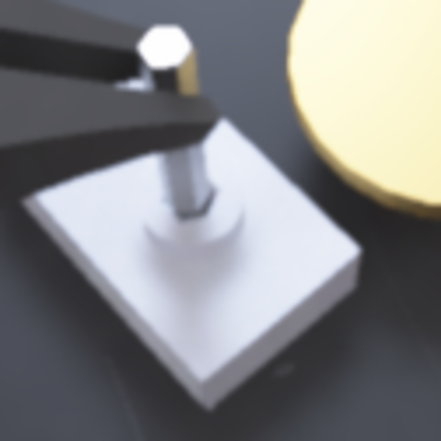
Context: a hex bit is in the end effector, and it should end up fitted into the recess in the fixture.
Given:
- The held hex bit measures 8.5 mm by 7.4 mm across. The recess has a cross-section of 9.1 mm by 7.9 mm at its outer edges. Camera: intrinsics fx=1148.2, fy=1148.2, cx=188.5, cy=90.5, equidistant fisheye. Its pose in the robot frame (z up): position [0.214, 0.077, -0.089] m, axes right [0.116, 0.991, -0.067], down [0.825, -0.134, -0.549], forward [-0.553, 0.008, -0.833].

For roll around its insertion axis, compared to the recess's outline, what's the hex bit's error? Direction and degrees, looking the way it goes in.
Clockwise 12°

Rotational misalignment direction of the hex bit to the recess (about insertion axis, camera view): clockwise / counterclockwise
clockwise

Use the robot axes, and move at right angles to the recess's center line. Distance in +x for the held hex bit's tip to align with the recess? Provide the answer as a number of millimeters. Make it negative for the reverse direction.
-1

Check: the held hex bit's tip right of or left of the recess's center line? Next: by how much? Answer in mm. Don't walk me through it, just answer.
1 mm left

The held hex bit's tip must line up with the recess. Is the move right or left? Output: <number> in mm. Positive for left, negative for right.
-1

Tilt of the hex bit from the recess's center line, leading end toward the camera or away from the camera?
toward

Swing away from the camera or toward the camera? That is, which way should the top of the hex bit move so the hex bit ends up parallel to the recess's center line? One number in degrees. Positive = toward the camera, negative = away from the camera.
2

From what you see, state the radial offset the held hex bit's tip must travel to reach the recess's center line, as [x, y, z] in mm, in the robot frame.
[-1.1, 0.8, 0.0]

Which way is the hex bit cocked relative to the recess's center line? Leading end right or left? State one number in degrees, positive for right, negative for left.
0

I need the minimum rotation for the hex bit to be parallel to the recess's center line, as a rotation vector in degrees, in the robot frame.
[0, 2, 0]

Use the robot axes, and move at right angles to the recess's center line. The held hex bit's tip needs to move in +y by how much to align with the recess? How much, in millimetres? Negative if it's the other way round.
1

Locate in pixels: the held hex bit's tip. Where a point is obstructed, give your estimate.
[186, 195]

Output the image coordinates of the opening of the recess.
[191, 197]

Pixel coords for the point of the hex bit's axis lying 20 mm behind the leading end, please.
[177, 134]

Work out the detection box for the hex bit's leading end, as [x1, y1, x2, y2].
[167, 180, 205, 211]

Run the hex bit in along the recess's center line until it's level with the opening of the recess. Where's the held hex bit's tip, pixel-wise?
[187, 202]

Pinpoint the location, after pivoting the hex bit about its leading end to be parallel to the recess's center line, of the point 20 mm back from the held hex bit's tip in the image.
[178, 138]

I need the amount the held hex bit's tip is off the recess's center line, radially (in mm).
1
